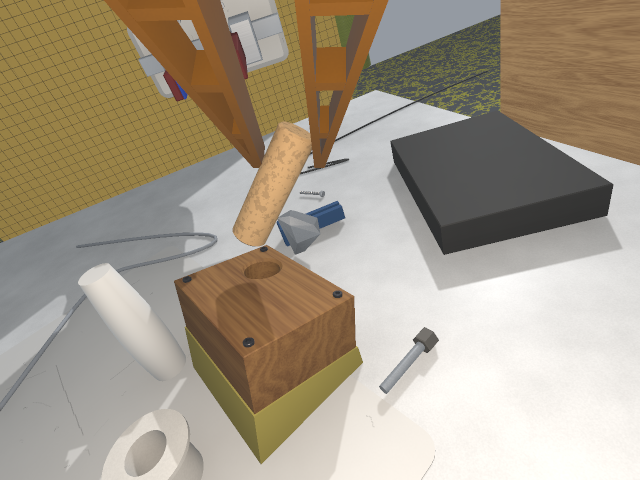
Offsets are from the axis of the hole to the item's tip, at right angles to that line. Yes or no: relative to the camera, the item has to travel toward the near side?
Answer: No
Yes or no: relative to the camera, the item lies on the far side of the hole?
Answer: No
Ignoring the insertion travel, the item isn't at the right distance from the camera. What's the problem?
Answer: It's too close to the camera.
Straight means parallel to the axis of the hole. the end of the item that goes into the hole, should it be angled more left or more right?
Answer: right
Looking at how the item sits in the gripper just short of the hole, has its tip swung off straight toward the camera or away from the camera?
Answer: Its tip has swung 11° away from the camera.
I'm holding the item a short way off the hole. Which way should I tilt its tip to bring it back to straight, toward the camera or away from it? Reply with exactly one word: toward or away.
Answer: toward
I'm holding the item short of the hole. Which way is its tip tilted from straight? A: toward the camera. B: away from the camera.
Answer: B
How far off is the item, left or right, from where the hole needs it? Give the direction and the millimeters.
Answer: 4.1 mm left
